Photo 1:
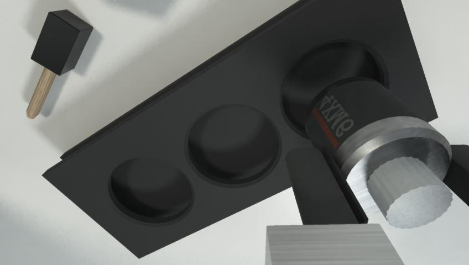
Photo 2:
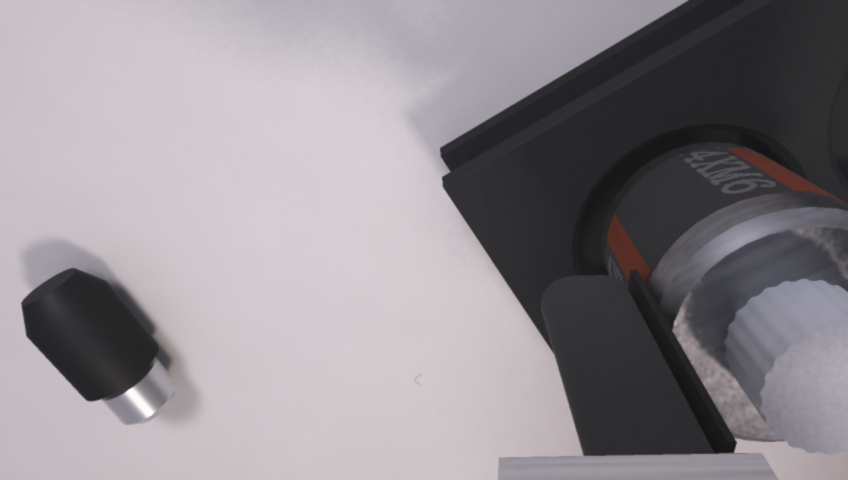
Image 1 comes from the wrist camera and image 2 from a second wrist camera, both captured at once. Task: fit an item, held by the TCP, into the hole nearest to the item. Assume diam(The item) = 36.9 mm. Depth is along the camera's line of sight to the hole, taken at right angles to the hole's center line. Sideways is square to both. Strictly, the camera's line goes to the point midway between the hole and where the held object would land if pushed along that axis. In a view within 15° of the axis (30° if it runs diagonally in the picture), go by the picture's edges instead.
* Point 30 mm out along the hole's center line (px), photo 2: (755, 319)
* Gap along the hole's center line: 8.6 mm
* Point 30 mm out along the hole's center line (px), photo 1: (359, 123)
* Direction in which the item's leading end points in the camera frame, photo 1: [-0.07, -0.56, 0.83]
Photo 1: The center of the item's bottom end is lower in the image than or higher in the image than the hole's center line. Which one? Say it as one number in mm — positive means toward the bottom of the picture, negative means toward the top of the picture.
5.6
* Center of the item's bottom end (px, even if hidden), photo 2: (696, 233)
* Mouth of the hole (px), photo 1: (333, 95)
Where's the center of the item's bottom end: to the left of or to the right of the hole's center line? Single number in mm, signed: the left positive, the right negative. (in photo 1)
-3.2
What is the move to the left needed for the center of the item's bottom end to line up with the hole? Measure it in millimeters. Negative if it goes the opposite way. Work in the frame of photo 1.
3.2
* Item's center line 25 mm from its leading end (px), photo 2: (746, 288)
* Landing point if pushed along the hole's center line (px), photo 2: (680, 214)
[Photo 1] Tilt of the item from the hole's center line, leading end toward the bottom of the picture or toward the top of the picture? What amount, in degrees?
6° up
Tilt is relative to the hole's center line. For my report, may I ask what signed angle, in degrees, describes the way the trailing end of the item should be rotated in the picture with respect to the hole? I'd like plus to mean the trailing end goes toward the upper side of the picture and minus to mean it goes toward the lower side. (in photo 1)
+6°
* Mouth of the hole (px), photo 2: (690, 238)
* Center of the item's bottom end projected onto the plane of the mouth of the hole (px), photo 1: (338, 106)
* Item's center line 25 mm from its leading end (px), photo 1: (371, 148)
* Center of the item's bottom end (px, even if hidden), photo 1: (344, 114)
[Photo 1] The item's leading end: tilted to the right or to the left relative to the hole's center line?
Left
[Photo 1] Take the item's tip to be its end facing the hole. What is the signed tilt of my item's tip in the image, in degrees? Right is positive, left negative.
-4°
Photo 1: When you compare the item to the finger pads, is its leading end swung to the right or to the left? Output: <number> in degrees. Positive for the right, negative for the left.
-4
